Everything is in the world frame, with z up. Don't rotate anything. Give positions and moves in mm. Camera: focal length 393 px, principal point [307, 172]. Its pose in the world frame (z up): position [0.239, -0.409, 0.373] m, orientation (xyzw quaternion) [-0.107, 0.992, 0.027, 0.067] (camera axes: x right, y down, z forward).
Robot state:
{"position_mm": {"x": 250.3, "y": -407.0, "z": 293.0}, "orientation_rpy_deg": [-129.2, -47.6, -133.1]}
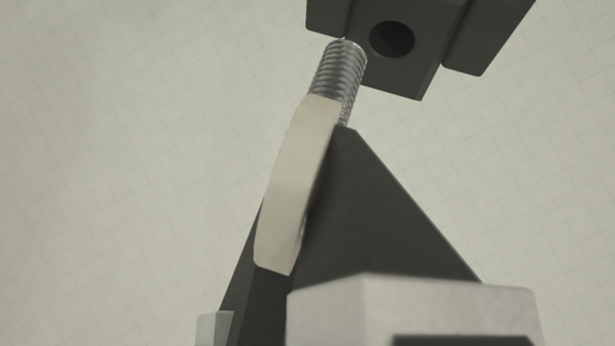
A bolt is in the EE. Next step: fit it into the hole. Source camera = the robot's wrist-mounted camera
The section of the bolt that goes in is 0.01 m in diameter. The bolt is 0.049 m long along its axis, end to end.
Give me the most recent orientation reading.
[-129.2, -47.6, -133.1]
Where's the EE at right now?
{"x": 250.3, "y": -407.0, "z": 293.0}
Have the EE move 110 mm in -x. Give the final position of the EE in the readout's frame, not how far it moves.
{"x": 140.3, "y": -407.0, "z": 293.0}
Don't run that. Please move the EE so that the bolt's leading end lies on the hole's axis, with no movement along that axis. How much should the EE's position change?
{"x": -8.7, "y": 0.7, "z": -0.3}
